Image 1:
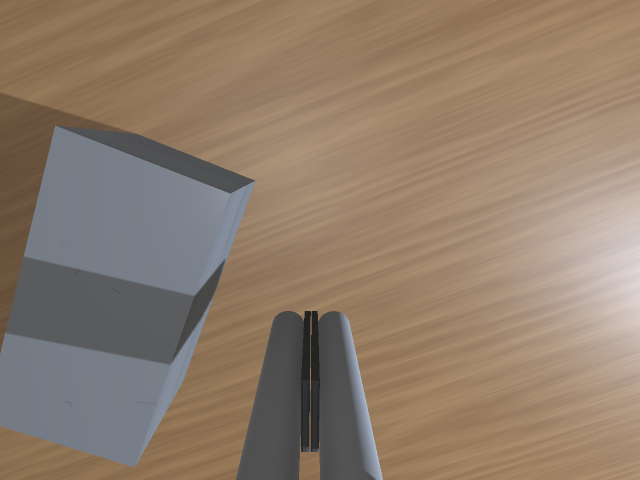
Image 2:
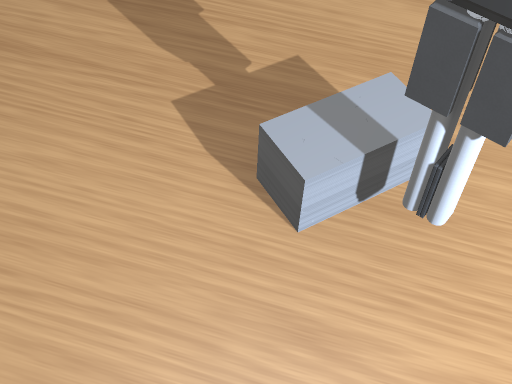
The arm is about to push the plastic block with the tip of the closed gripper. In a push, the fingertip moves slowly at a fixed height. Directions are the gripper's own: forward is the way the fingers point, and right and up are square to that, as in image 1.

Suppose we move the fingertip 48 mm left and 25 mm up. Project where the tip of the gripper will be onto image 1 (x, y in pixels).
(139, 253)

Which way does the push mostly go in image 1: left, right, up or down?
left

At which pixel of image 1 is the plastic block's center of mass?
(135, 286)

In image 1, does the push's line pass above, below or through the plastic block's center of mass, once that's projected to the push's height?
Above it

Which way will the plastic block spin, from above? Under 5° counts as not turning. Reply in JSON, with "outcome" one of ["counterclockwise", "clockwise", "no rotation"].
{"outcome": "counterclockwise"}
